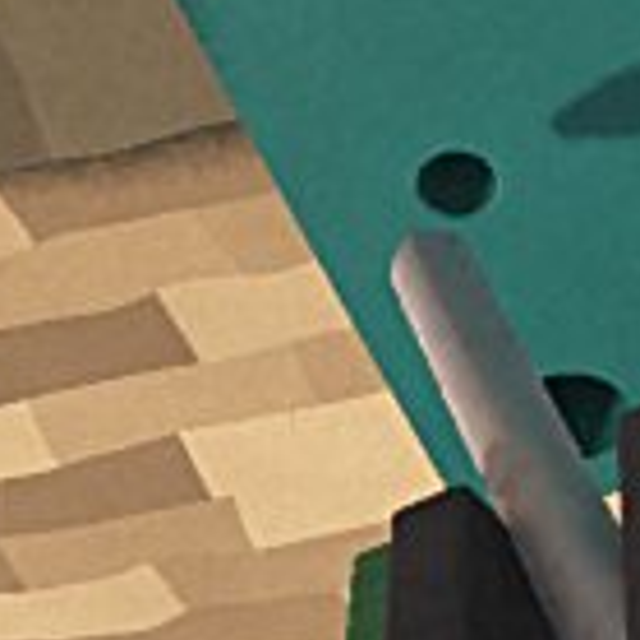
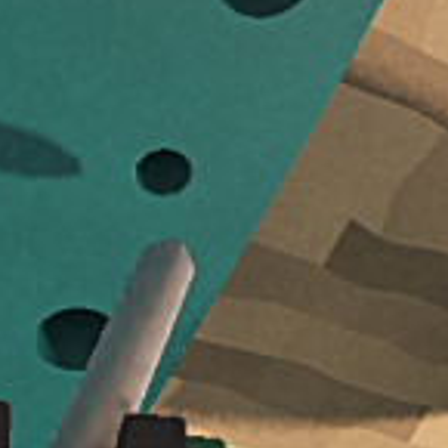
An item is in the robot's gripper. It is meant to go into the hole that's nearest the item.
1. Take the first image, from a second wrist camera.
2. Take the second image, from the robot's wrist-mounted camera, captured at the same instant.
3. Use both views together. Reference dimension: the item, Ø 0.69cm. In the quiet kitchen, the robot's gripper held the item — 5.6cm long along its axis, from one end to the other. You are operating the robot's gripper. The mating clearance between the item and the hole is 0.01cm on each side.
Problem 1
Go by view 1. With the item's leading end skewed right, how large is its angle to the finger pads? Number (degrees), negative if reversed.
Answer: -19
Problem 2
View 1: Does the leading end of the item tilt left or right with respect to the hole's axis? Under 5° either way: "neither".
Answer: Left
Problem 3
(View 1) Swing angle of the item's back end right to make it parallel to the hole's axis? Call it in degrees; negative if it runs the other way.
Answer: -16
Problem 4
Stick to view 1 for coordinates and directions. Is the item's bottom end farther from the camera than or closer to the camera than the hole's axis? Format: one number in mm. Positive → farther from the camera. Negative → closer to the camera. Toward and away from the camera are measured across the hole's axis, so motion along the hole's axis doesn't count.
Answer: -2.2
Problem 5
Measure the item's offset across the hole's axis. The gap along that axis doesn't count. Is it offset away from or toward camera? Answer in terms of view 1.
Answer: Toward
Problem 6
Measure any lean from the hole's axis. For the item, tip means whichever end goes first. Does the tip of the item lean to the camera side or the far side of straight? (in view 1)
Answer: It leans to the far side, by 11°.
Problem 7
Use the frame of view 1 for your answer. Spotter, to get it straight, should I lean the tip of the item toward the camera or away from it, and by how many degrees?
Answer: Toward the camera, 11°
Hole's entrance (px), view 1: (457, 185)
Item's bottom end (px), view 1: (420, 243)
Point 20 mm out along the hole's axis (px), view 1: (449, 339)
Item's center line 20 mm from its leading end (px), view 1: (484, 372)
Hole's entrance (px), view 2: (163, 173)
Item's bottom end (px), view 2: (173, 248)
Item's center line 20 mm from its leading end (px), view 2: (130, 346)
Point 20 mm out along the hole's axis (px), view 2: (178, 272)
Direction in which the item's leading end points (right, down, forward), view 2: [0.30, -0.48, 0.82]
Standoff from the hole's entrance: 11.0 mm
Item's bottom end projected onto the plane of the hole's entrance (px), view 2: (165, 195)
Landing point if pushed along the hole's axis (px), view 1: (426, 163)
